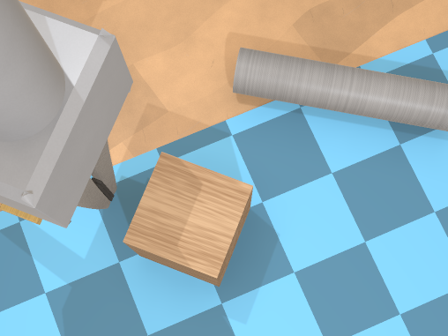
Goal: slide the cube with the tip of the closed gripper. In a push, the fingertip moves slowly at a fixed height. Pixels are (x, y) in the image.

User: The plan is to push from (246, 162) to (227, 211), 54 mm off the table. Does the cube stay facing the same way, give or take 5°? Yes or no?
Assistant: No
